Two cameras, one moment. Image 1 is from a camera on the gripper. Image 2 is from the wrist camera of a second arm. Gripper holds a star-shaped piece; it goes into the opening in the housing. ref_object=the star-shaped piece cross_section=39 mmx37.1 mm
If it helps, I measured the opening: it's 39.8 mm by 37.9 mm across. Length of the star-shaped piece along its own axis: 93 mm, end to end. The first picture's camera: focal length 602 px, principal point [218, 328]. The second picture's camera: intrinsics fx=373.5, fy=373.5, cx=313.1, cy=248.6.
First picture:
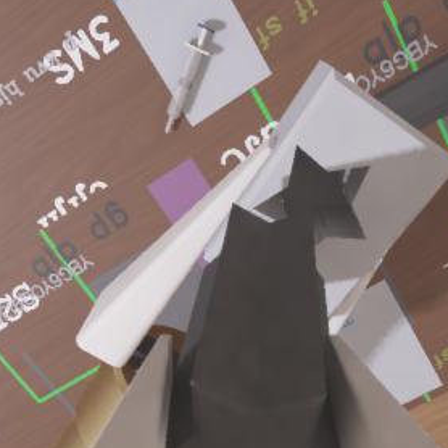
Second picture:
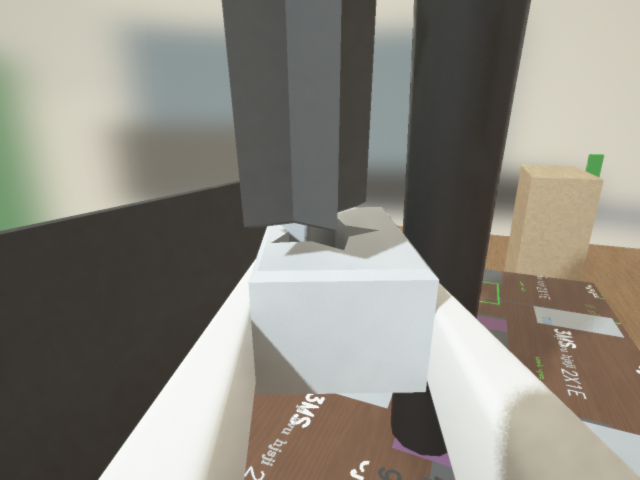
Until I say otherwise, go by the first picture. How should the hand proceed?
Swing the star-shaped piece's tail end 4° right and 4° toward the camera, pivoting on its leading end. Turn it 11° clockwise, as seen from its tail end. Shift the star-shaped piece 19 mm right and 8 mm toward the camera. Then slide it straight in.
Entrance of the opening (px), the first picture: [316, 205]
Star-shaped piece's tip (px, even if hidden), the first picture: [266, 254]
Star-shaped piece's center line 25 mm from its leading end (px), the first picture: [263, 291]
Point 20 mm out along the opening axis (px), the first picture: [322, 224]
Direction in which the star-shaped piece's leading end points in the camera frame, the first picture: [0.10, -0.53, 0.84]
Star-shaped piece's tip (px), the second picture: [299, 210]
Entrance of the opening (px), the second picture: [321, 231]
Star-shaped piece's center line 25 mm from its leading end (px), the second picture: [297, 122]
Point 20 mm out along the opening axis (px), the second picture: [320, 174]
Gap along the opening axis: 13 mm
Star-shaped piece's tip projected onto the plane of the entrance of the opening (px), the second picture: [300, 250]
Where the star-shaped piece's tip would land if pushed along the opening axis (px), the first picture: [265, 241]
